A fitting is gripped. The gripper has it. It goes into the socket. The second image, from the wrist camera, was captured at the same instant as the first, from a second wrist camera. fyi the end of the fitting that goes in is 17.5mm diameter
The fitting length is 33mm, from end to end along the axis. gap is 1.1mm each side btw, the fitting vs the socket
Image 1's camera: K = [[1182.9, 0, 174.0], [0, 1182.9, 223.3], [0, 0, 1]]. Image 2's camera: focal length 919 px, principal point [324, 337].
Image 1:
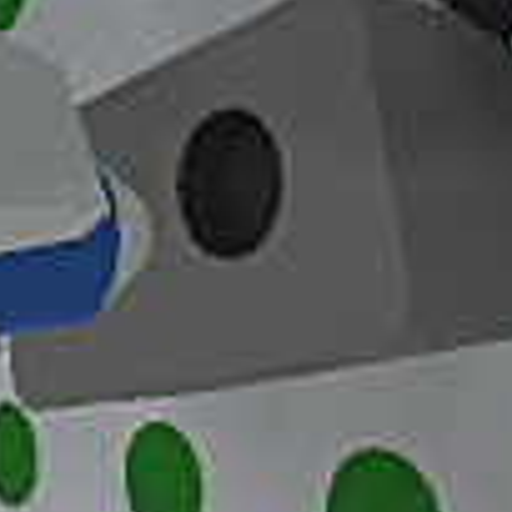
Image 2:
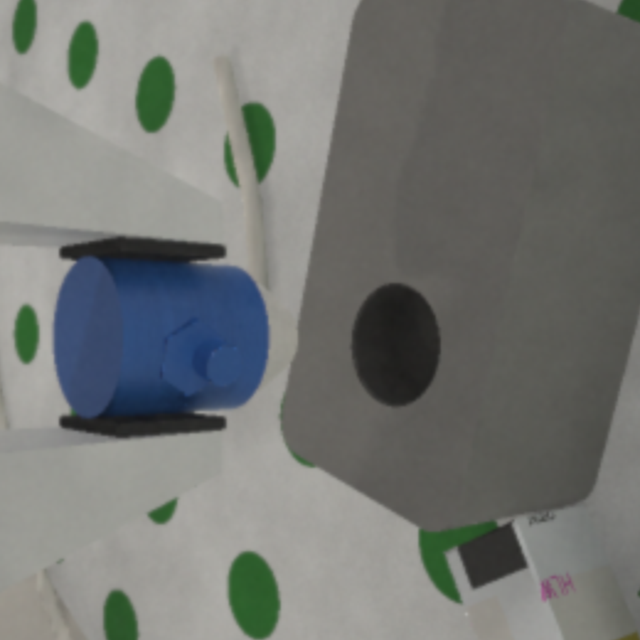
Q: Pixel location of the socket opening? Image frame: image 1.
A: [227, 184]
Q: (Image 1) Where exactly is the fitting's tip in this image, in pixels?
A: [124, 233]
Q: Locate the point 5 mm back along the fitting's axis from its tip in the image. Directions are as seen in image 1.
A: [92, 234]
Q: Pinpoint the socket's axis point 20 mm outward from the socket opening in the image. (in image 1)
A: [108, 179]
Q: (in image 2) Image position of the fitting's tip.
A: [277, 337]
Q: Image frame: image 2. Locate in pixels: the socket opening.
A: [393, 344]
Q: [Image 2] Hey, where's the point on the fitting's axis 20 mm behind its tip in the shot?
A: [166, 337]
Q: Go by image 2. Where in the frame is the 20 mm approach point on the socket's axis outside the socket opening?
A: [301, 345]
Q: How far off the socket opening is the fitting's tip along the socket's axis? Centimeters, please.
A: 1.9 cm
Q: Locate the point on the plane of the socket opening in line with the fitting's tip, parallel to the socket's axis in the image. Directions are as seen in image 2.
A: [364, 337]
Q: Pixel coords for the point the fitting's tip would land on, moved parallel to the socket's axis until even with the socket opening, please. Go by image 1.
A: [238, 234]
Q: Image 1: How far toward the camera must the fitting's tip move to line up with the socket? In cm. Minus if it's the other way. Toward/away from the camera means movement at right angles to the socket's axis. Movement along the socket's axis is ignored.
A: -0.2
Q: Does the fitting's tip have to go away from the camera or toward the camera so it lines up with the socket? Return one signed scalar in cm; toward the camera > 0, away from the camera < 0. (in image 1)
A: -0.2
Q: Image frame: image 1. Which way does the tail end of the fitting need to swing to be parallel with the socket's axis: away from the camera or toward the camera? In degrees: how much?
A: 1° away
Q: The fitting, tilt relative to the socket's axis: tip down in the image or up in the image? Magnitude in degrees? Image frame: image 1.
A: 1° up
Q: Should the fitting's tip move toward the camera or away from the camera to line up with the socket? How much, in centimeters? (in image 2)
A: 0.7 cm toward
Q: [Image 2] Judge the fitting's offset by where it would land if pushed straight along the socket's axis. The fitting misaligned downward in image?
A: No
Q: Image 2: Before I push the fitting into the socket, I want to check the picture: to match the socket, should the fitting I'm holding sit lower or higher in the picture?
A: lower
